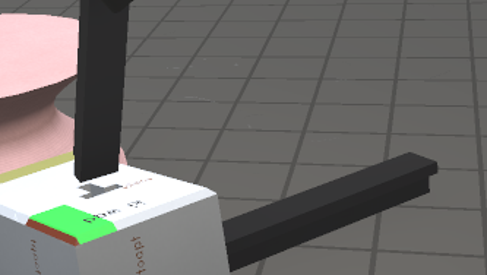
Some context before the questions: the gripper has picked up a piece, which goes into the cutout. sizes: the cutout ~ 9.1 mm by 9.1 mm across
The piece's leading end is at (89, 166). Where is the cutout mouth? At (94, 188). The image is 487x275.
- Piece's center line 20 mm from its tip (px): (93, 84)
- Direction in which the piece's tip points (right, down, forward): [-0.03, 0.91, 0.42]
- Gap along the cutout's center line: 5.8 mm
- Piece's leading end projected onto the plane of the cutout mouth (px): (93, 193)

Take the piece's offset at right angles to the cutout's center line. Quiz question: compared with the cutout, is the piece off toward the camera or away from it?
Toward it

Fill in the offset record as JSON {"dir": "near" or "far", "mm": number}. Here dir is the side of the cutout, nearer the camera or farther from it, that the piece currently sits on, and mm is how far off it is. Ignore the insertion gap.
{"dir": "near", "mm": 3.3}

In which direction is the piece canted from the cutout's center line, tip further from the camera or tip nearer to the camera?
Further

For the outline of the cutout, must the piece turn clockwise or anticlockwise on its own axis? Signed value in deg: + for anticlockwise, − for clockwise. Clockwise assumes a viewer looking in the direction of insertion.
+5

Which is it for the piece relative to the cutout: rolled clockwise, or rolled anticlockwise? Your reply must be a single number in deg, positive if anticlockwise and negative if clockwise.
-5

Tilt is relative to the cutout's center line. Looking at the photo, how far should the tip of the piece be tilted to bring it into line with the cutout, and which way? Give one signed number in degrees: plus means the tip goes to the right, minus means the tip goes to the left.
10°
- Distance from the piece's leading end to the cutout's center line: 3.3 mm
